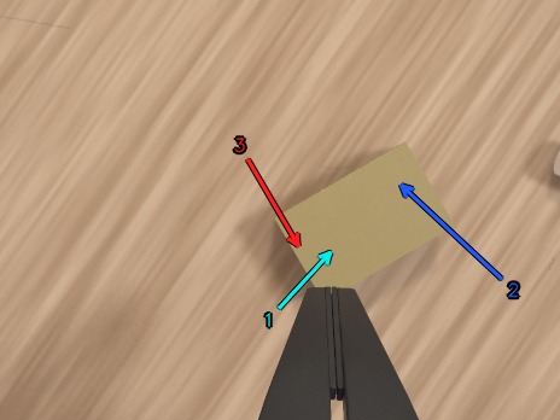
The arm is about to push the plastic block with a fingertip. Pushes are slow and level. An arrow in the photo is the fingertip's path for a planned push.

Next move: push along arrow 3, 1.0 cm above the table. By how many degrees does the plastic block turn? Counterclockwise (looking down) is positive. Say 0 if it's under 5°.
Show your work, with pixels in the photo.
The push goes from (248, 160) to (297, 245).
In the photo, it goes mostly down.
The center of mass is at (361, 220).
The push's line passes left of the center of mass.
Pushing down, left of the center of mass, turns it counterclockwise.
Answer: 35
